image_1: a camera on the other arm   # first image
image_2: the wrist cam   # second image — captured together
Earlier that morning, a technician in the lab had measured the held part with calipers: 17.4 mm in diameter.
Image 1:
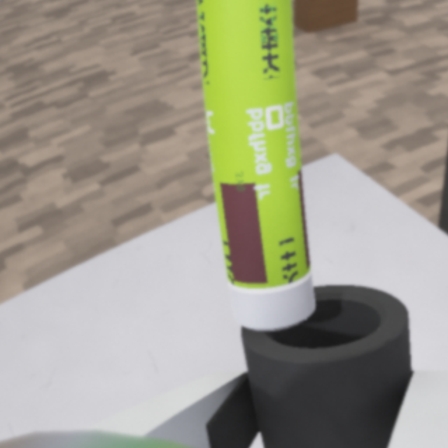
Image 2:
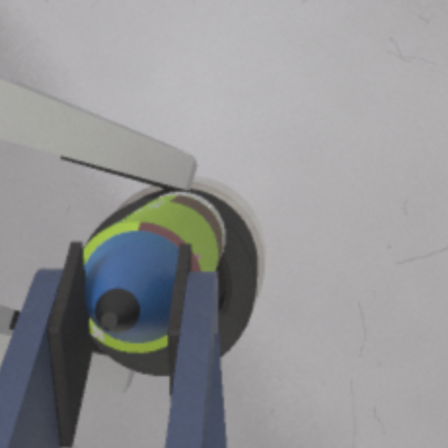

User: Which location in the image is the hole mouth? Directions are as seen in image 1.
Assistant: (324, 318)

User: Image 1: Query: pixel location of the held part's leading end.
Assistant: (275, 313)

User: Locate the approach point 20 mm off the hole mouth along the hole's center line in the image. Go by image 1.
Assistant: (314, 226)

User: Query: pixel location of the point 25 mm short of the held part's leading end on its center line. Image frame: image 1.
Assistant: (260, 198)

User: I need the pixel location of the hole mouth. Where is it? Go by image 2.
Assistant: (165, 287)

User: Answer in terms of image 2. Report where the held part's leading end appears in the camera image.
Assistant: (180, 236)

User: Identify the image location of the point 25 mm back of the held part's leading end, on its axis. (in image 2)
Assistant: (168, 250)

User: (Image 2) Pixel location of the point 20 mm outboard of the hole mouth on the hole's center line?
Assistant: (154, 302)

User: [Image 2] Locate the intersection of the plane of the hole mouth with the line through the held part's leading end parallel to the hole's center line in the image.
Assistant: (181, 235)

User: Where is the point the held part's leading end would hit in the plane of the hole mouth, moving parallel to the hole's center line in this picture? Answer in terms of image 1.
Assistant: (275, 318)

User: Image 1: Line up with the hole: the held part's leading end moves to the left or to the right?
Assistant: Right

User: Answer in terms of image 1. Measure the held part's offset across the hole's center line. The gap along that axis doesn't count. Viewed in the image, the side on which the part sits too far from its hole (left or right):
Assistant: Left

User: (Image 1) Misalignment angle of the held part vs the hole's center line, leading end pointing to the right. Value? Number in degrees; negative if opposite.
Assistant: 0
